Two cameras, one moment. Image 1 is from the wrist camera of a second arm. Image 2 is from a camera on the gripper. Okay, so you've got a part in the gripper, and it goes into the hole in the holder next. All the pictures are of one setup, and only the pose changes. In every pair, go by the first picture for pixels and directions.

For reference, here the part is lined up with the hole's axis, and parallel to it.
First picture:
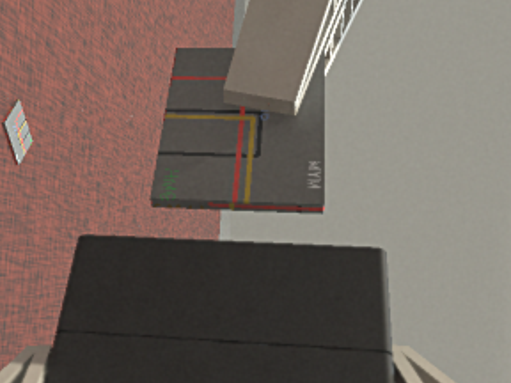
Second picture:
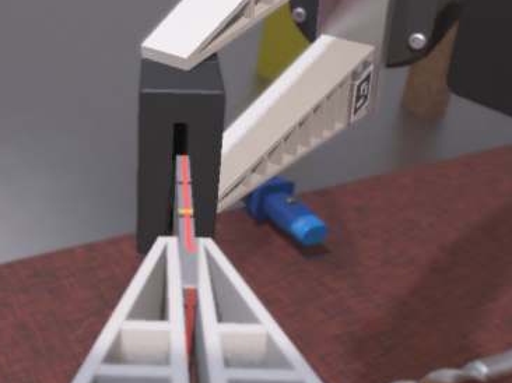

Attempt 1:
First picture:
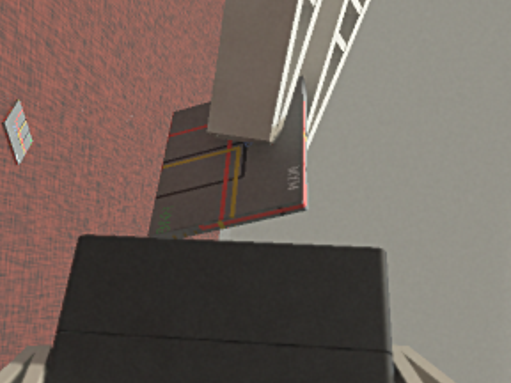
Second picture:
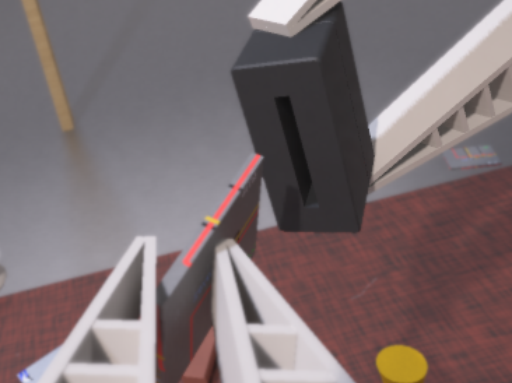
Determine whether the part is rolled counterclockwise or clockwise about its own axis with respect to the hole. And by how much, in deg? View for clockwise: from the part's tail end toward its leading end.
19° clockwise
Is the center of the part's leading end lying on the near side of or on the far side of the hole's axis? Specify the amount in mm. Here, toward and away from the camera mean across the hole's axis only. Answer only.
5.6 mm to the far side
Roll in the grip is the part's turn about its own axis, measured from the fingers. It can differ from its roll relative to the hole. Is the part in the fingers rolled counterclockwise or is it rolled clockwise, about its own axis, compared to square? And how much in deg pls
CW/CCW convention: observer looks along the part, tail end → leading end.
4° counterclockwise
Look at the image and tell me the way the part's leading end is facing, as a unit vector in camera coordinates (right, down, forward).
[-0.12, 0.65, -0.75]
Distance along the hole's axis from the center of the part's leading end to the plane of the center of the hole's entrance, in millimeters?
12.1 mm
